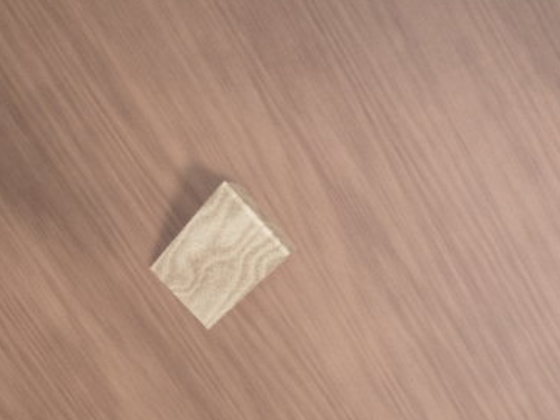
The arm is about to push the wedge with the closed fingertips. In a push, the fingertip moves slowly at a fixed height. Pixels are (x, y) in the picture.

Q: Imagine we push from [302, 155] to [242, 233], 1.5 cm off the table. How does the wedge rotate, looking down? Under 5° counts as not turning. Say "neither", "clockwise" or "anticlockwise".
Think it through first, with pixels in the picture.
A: In the picture, it goes mostly down.
The center of mass is at [232, 248].
The push's line passes through the center of mass.
Pushing down, through the center of mass, slides it with almost no turn.
Answer: neither
